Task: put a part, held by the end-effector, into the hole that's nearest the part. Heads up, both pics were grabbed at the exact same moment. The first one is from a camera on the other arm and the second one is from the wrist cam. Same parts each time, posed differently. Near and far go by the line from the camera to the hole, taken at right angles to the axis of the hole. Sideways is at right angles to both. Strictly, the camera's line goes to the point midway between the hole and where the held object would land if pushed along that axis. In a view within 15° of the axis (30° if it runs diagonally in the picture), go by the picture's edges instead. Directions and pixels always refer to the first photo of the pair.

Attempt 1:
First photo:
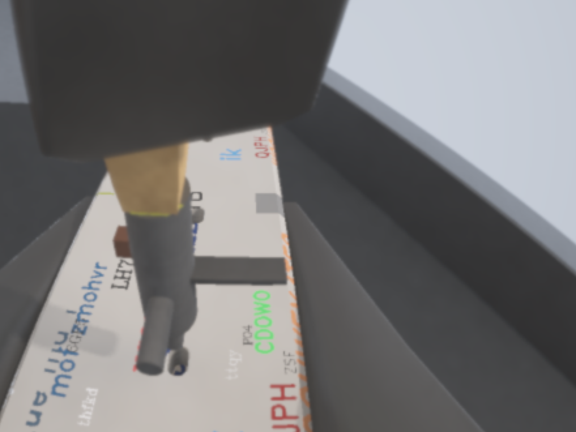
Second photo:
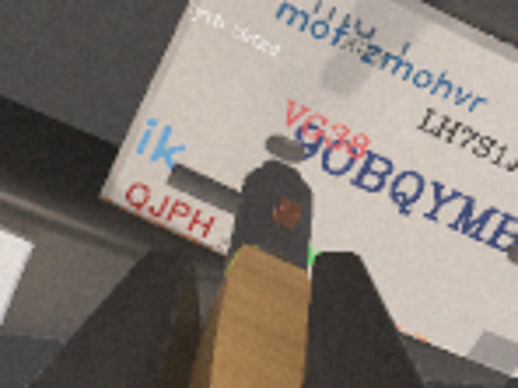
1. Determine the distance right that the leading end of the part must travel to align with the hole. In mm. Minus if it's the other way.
-0.1
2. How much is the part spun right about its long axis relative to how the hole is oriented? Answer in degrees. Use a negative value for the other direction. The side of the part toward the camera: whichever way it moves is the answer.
0
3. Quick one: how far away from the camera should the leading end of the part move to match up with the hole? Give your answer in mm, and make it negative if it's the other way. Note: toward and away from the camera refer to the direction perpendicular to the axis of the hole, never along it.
0.0
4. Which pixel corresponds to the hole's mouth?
[177, 360]

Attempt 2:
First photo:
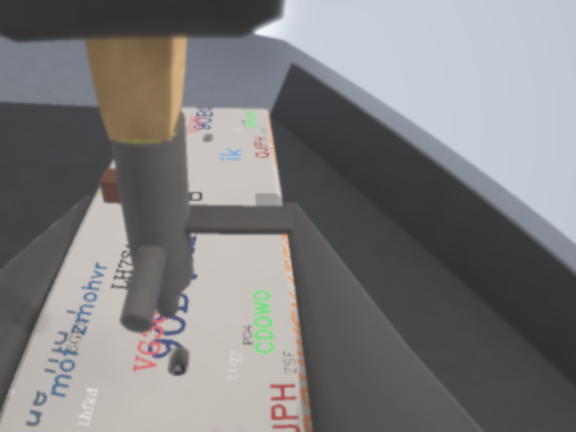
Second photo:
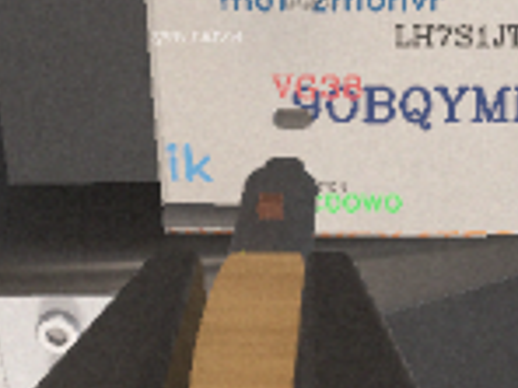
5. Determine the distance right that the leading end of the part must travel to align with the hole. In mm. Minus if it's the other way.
0.0
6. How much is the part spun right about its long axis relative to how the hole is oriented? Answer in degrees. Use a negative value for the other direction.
0
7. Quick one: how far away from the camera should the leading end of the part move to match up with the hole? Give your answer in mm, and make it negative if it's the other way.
0.0
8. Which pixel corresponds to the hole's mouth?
[177, 360]

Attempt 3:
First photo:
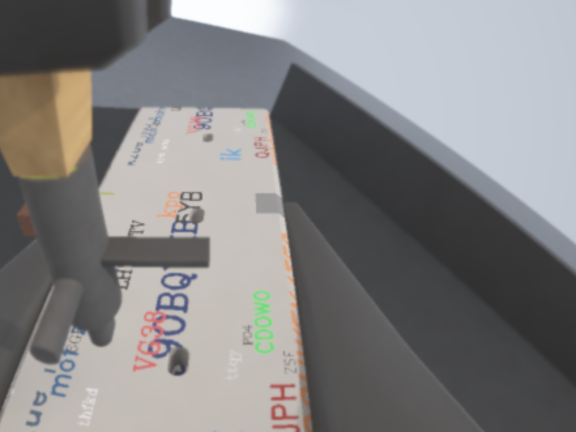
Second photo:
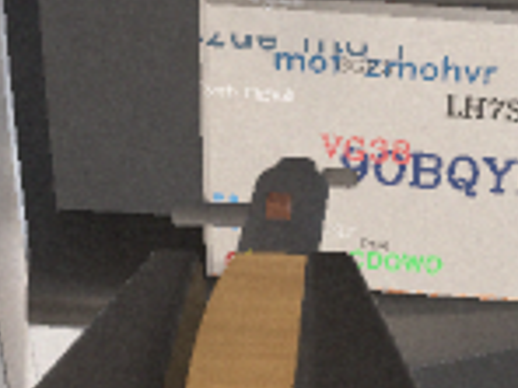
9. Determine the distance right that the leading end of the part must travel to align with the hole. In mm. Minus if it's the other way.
7.3
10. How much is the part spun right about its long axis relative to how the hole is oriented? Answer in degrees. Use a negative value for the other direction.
2
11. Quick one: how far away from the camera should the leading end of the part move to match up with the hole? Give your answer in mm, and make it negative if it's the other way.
0.8
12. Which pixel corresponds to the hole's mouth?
[177, 360]

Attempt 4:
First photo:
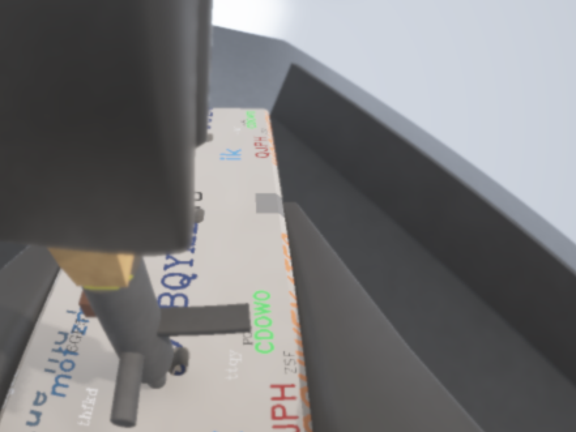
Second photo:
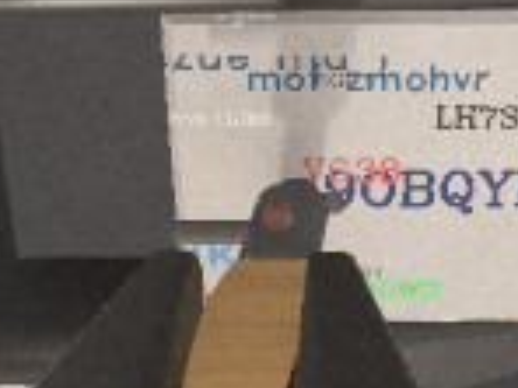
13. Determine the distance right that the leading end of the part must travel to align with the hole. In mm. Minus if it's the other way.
2.8
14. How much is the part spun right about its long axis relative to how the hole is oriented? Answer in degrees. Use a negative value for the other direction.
3
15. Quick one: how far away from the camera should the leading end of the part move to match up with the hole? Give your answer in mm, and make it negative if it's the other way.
2.0
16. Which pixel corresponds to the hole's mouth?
[177, 360]

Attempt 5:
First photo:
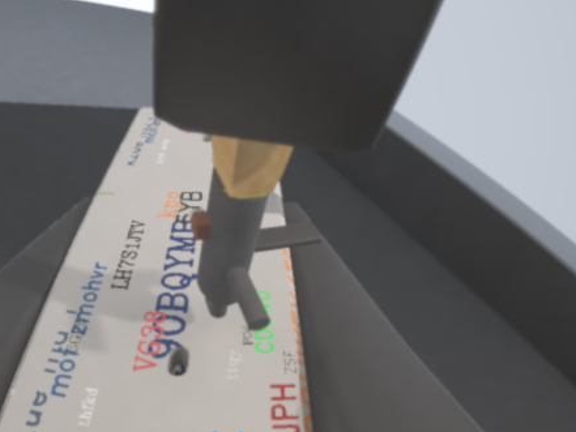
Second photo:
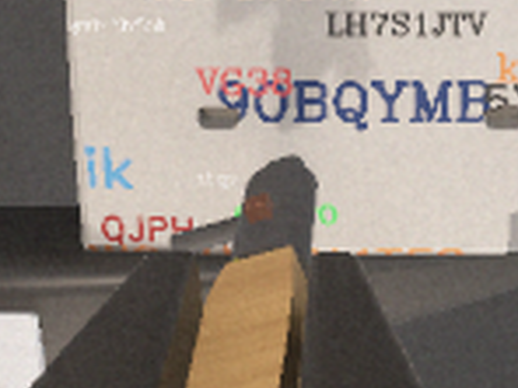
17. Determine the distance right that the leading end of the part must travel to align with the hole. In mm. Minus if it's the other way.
-5.3
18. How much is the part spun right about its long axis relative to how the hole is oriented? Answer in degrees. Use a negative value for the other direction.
19
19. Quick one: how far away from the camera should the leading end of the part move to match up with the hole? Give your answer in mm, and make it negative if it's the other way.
-6.4
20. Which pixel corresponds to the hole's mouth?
[177, 360]
